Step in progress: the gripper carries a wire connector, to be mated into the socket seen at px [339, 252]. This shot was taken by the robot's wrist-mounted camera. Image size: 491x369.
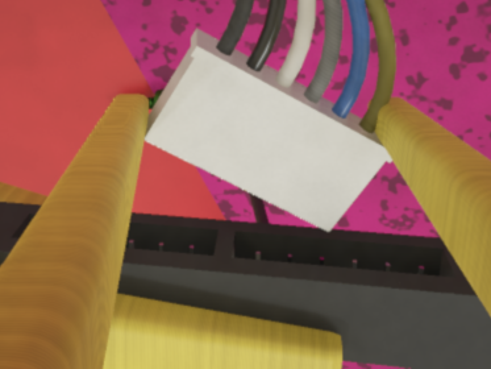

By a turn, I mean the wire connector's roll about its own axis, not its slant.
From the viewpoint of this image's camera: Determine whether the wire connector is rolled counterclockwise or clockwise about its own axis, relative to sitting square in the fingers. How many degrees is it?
0°
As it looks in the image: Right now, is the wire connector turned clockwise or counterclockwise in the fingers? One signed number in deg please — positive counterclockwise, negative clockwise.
0
